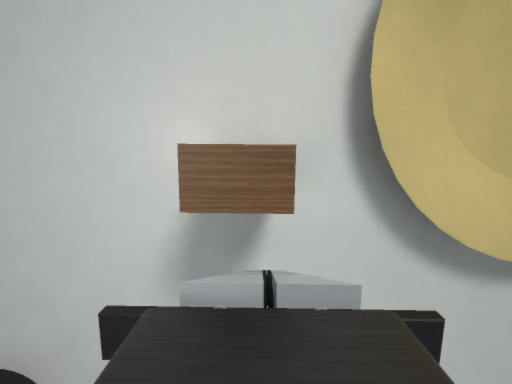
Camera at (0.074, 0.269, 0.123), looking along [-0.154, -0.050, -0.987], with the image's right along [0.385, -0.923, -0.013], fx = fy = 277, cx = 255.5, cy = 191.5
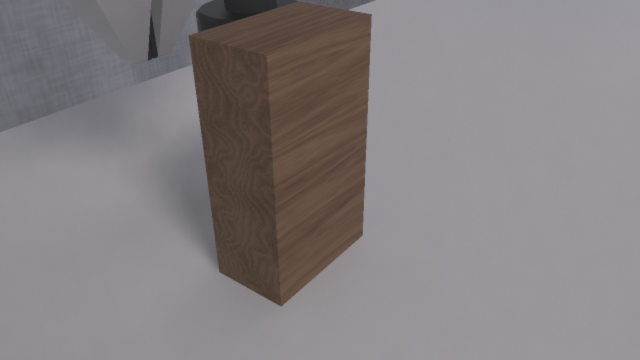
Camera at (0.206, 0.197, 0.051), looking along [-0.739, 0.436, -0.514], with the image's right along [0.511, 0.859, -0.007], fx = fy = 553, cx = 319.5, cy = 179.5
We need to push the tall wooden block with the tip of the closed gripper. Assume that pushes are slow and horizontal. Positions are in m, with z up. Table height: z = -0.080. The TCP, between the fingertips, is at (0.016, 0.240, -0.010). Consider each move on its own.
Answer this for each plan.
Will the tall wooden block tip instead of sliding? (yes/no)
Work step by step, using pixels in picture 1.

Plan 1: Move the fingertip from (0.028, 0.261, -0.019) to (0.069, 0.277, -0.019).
Center of mass: (242, 170)
Path: (240, 234) to (240, 151)
The push is 0.061 m up, and the edge of the base is 0.015 m past the center of mass.
Tipping takes table friction over about 0.2, and most tables have more.
Answer: yes

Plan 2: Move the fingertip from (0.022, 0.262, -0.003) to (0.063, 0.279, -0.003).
Center of mass: (242, 170)
Path: (230, 255) to (229, 161)
The push is 0.077 m up, and the edge of the base is 0.015 m past the center of mass.
Tipping takes table friction over about 0.2, and most tables have more.
Answer: yes
